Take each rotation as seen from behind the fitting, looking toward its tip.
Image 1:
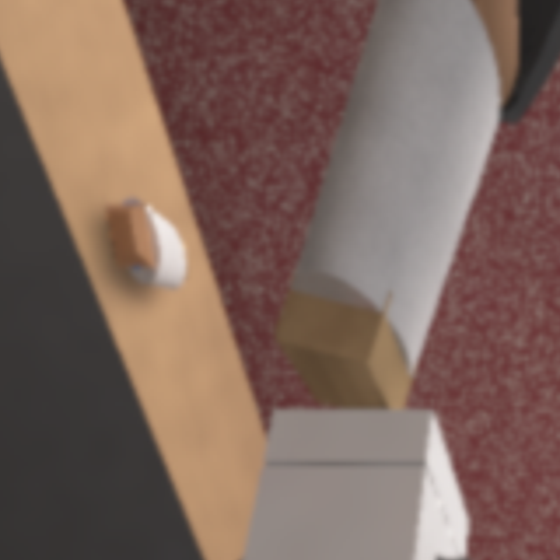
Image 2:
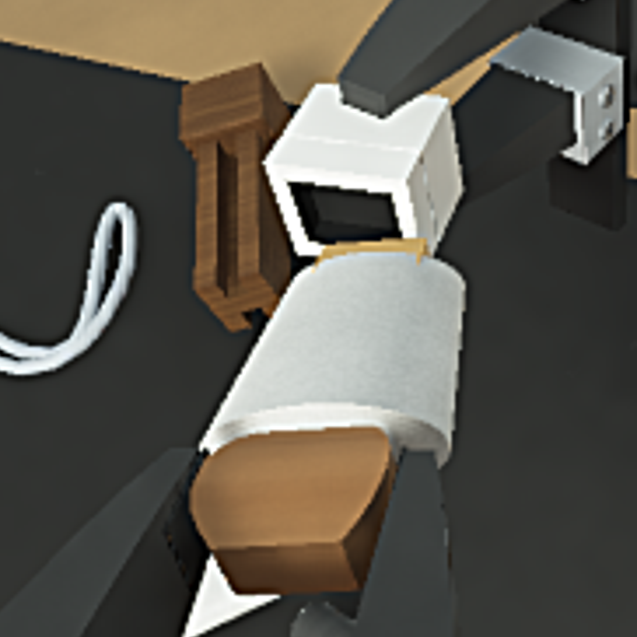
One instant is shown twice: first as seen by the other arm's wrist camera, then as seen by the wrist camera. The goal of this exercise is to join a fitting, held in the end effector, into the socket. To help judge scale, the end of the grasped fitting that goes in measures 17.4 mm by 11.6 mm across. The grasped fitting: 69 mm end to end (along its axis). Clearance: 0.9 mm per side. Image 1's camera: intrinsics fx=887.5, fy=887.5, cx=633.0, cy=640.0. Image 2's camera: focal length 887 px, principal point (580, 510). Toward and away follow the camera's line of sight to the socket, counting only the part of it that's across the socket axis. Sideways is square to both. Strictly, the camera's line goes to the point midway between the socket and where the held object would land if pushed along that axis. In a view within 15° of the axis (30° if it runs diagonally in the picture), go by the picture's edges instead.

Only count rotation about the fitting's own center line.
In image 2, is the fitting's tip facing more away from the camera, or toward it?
Away
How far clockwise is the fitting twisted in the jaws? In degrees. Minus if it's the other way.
-5
